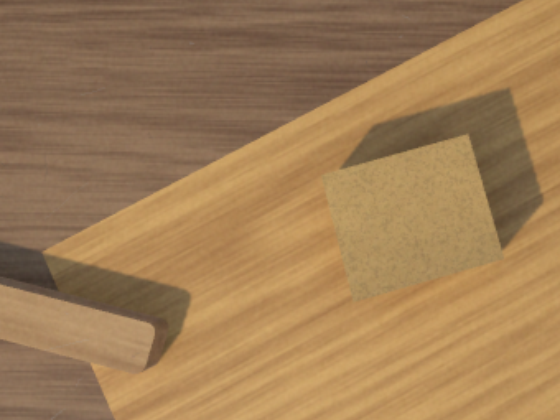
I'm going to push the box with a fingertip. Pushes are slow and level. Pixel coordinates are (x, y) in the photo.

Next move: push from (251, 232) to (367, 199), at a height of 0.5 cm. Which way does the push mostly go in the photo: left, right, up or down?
right

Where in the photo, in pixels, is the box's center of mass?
(412, 217)

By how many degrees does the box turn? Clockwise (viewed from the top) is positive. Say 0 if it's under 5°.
26
